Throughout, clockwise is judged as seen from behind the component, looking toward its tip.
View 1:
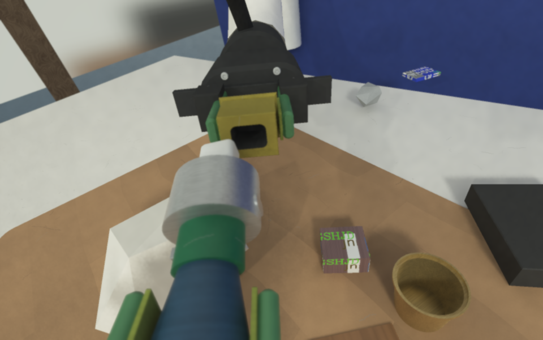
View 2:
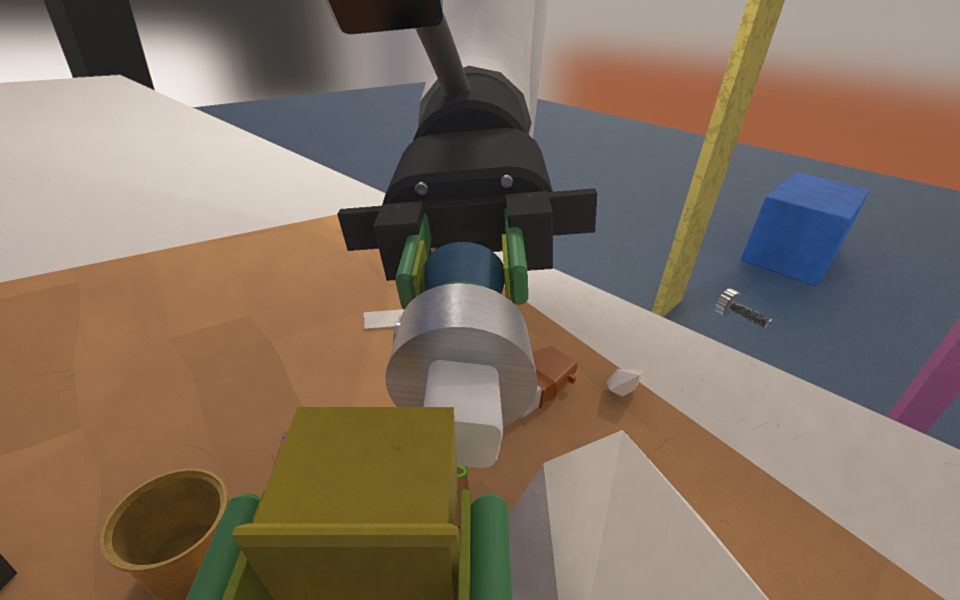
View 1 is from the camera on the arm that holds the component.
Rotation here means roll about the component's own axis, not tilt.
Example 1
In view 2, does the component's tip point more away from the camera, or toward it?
toward

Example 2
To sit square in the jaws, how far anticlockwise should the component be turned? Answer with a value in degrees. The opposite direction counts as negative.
-13

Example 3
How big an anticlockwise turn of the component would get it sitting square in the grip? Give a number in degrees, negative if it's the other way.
-13
